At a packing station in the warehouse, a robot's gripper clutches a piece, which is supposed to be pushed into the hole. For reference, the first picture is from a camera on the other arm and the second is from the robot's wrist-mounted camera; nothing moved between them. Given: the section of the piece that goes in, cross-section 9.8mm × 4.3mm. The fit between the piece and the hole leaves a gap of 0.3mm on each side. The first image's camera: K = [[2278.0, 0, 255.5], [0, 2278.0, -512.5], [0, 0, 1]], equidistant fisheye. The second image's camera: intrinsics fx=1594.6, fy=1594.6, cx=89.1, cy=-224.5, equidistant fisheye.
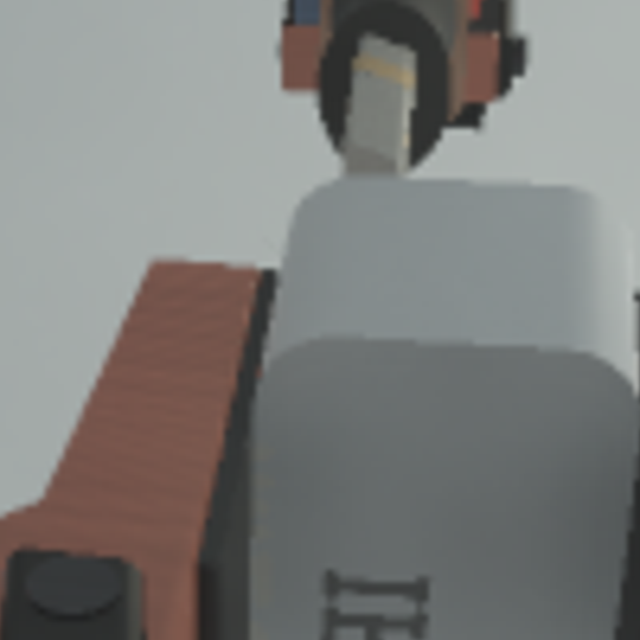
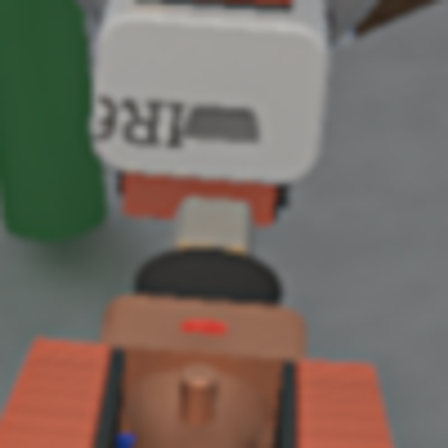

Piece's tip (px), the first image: (370, 200)
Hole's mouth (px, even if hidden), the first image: (409, 337)
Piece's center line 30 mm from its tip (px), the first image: (393, 20)
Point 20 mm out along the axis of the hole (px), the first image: (424, 186)
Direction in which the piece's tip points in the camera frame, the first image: [-0.11, 0.22, -0.97]
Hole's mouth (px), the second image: (221, 124)
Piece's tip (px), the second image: (215, 214)
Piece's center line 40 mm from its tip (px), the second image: (196, 411)
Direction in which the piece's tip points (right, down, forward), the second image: [0.11, -0.21, 0.97]
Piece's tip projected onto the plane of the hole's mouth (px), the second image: (220, 151)
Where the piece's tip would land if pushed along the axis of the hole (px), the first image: (351, 332)
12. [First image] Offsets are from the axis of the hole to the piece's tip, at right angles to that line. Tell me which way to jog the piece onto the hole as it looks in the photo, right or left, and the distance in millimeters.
Right, 4 millimeters
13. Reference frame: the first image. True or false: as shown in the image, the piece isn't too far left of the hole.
False
